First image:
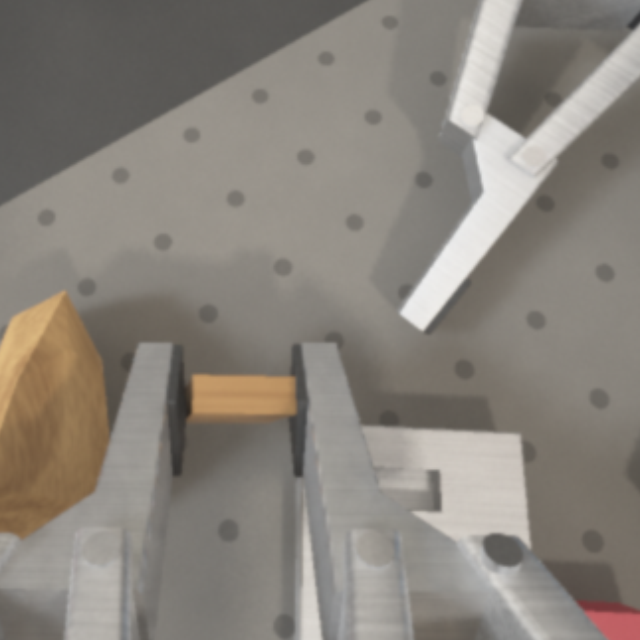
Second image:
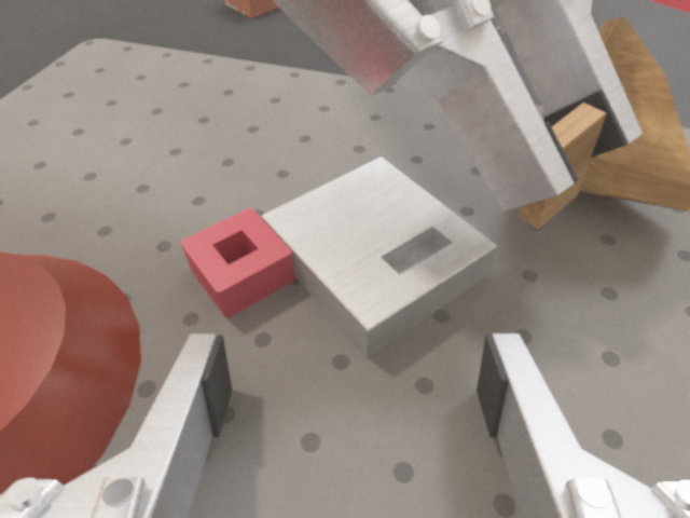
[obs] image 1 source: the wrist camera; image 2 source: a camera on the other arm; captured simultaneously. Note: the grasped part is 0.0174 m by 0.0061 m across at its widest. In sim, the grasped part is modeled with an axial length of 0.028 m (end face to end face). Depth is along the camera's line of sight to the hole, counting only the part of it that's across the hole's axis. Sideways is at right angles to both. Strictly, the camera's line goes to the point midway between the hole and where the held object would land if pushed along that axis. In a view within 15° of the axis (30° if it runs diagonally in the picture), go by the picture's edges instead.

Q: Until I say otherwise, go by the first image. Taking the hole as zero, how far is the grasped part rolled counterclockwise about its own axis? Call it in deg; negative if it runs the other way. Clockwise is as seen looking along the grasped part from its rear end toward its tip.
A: +3
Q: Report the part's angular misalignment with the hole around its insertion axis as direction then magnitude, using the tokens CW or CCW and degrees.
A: CCW 3
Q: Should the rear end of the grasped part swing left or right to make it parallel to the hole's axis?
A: left
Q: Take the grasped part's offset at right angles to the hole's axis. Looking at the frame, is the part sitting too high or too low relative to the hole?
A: Too high
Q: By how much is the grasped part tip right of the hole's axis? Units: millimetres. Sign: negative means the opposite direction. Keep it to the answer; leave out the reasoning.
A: -34.6
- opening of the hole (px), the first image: (393, 488)
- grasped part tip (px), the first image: (225, 407)
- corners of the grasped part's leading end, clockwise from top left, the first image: (183, 391), (266, 392), (267, 423), (182, 422)
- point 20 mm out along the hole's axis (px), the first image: (418, 492)
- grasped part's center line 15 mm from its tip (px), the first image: (234, 401)
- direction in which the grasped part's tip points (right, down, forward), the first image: [-0.12, 0.31, 0.94]
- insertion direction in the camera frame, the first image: [0.02, 0.32, 0.95]
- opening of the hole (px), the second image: (417, 249)
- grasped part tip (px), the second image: (548, 206)
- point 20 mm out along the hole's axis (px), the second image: (424, 194)
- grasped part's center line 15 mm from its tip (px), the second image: (560, 166)
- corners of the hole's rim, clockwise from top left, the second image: (380, 256), (432, 226), (453, 242), (400, 275)
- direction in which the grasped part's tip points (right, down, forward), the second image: [0.13, 0.59, 0.80]
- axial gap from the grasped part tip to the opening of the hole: 6.4 mm
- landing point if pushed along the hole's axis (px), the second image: (541, 222)
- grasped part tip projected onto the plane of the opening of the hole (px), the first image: (225, 410)
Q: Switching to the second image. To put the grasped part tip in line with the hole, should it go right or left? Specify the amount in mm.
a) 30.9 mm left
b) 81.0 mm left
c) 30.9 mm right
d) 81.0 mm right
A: a
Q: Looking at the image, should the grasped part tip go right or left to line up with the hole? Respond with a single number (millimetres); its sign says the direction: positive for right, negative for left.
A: -30.9
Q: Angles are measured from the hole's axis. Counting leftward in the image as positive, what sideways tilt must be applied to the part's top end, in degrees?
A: -4°
